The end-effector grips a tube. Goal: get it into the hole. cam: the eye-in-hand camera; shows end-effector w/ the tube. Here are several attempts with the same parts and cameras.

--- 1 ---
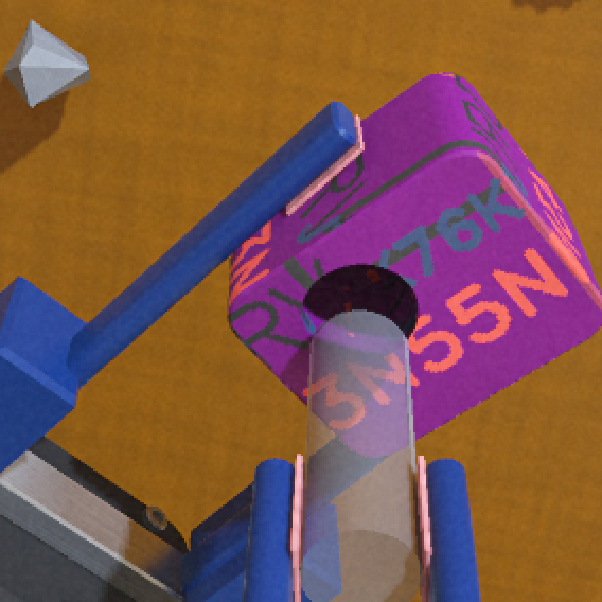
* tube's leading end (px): (359, 346)
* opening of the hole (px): (359, 314)
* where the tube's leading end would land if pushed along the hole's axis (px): (358, 341)

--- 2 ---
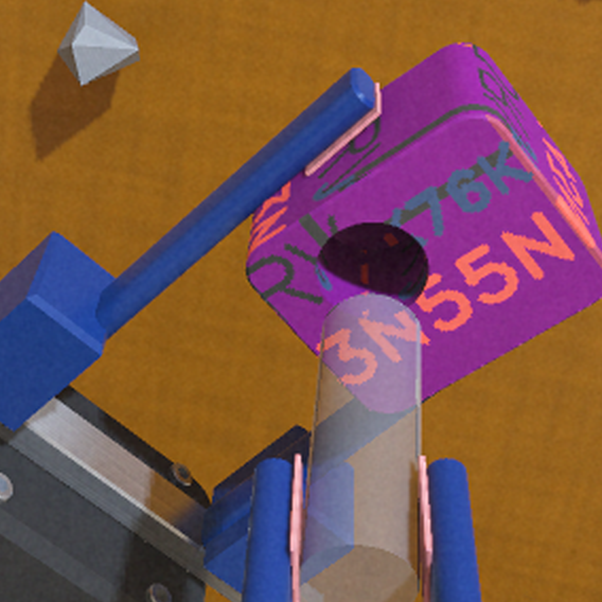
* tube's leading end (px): (371, 327)
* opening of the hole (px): (372, 271)
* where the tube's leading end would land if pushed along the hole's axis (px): (370, 286)

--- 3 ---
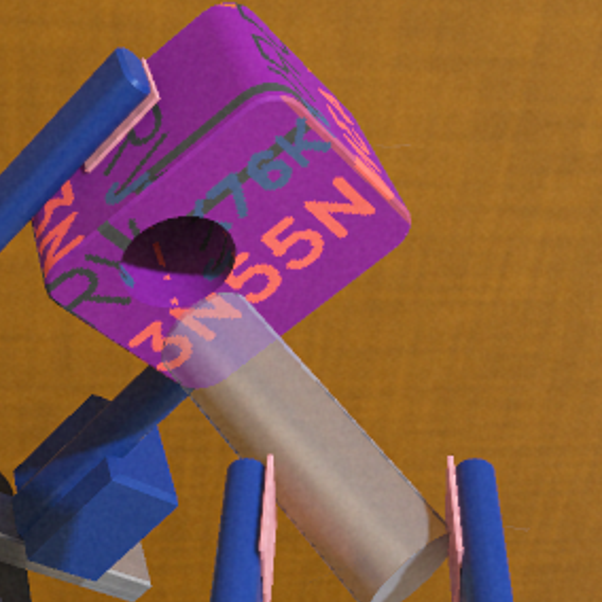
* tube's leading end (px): (201, 327)
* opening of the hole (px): (178, 262)
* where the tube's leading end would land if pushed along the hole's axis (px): (179, 262)

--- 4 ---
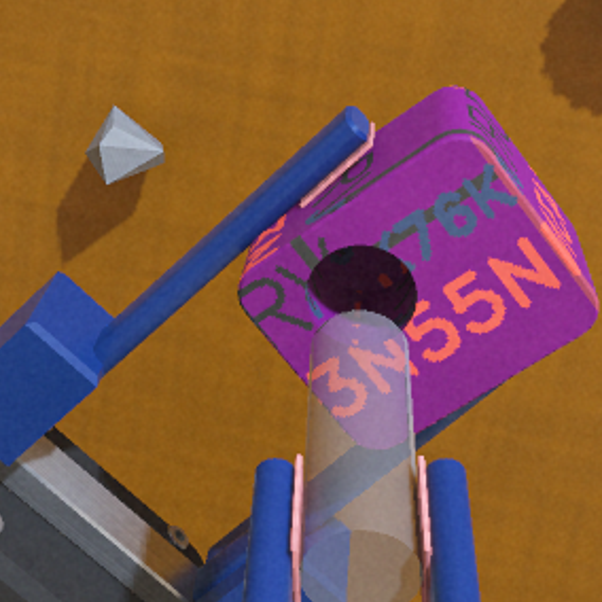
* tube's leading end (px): (359, 346)
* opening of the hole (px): (361, 296)
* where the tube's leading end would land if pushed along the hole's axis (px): (361, 312)

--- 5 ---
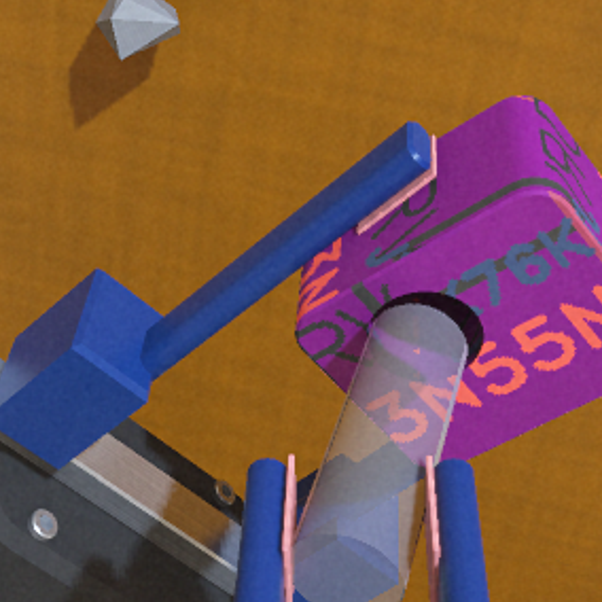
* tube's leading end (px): (419, 339)
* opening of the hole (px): (425, 337)
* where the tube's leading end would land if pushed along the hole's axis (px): (419, 328)

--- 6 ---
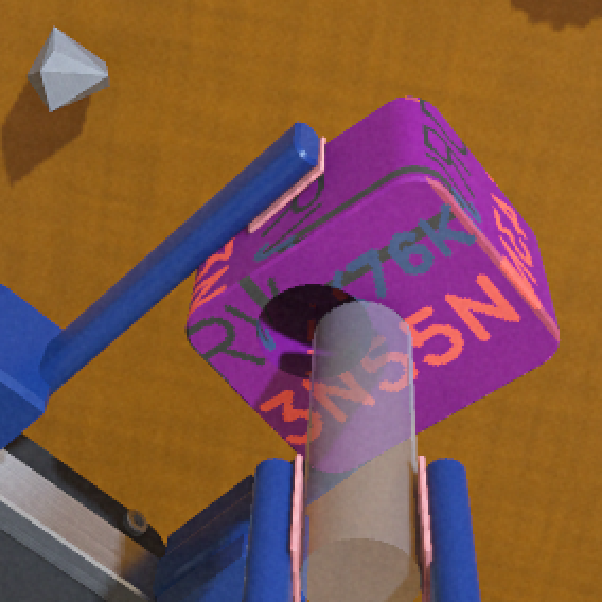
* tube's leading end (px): (362, 336)
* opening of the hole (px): (314, 332)
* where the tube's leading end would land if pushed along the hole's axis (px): (362, 326)

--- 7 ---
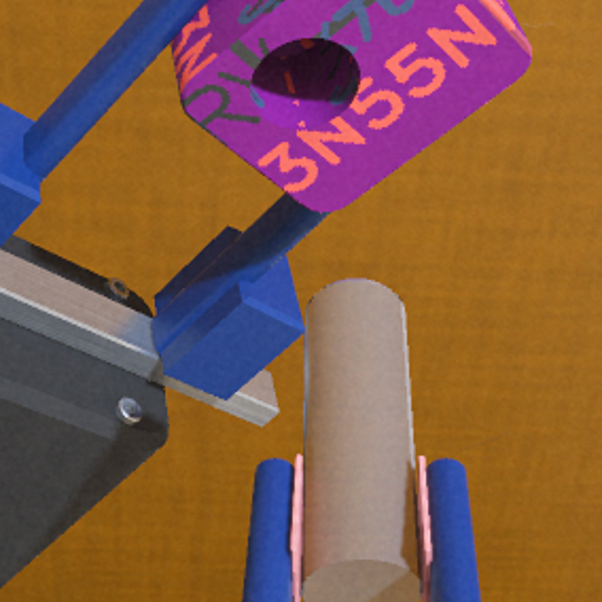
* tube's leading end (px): (354, 309)
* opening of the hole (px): (305, 84)
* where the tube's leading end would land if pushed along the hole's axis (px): (313, 162)

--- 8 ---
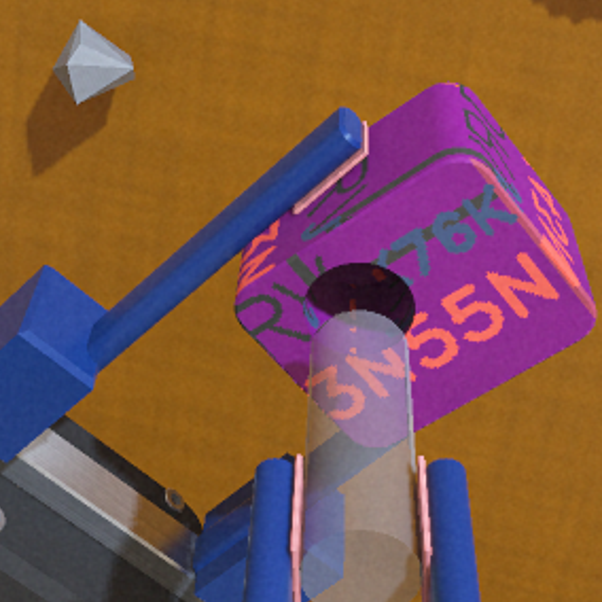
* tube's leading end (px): (359, 346)
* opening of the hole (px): (359, 309)
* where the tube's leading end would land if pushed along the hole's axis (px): (359, 309)
